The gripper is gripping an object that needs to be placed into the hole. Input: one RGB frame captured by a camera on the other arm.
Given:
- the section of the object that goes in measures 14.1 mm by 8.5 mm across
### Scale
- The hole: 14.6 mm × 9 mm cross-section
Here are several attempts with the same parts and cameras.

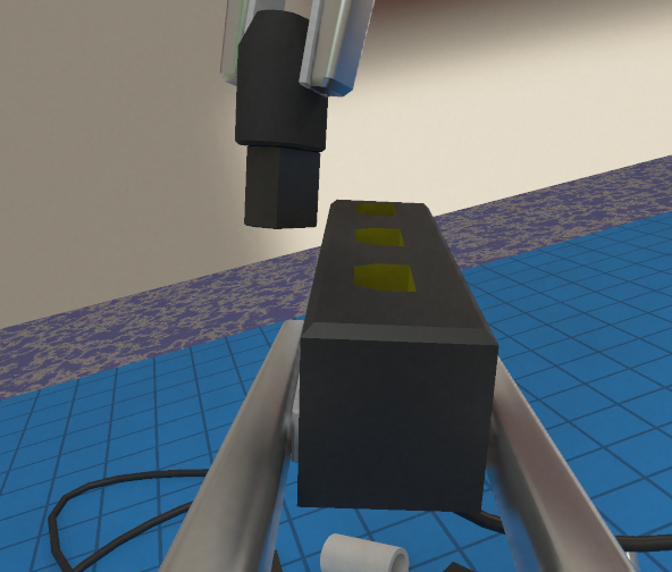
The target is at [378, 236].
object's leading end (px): [278, 226]

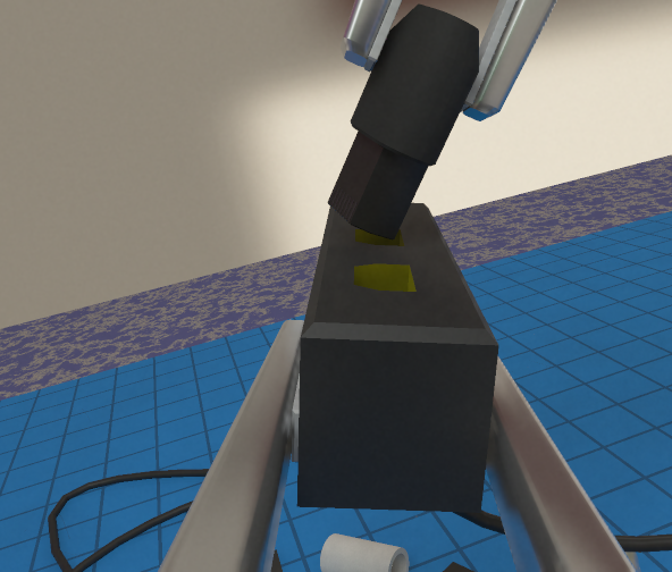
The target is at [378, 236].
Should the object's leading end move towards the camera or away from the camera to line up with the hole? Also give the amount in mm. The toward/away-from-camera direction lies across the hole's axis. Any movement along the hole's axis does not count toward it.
5.7 mm away
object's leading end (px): [357, 219]

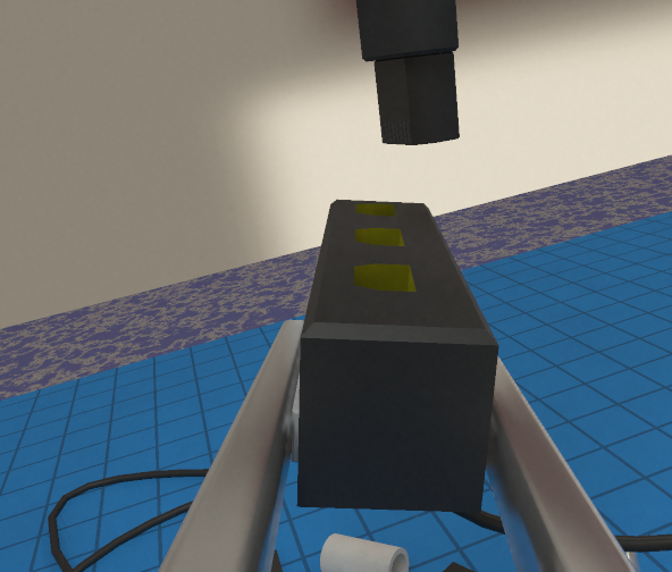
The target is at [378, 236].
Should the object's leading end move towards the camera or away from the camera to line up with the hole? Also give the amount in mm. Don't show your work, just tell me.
2.5 mm away
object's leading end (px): [416, 141]

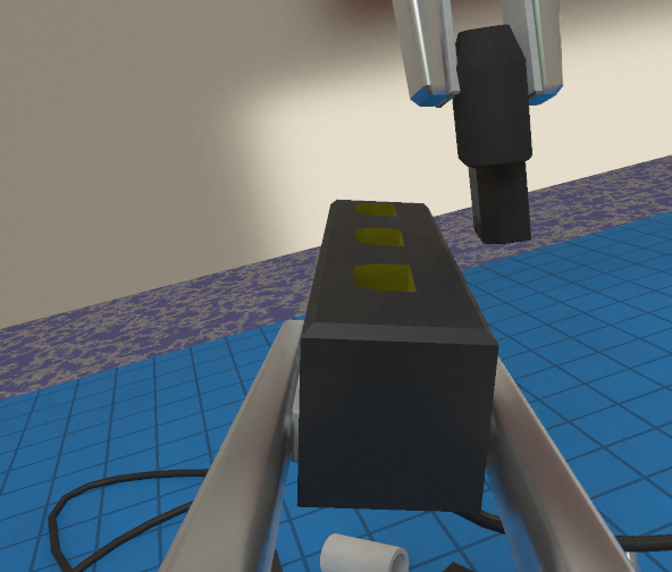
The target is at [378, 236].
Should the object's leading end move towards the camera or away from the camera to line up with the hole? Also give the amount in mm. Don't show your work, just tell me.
3.3 mm towards
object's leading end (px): [500, 235]

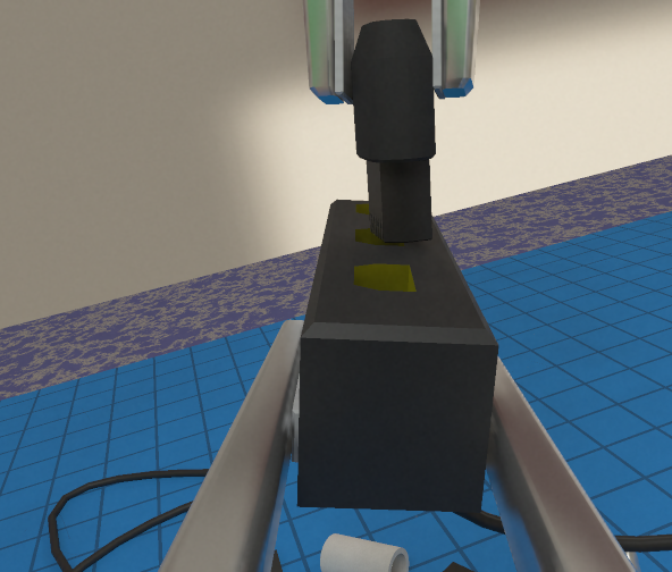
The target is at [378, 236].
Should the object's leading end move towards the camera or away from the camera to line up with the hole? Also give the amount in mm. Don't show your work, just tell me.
1.6 mm away
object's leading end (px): [398, 235]

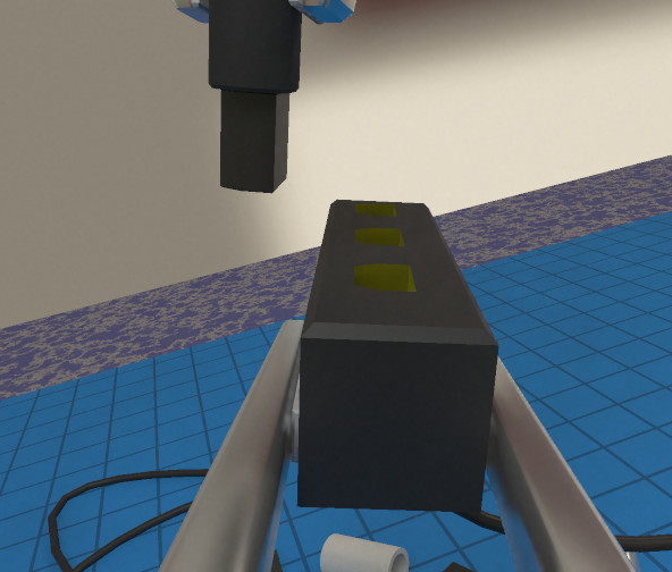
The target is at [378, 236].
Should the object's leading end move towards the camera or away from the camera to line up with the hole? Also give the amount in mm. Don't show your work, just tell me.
17.7 mm away
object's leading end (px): [253, 184]
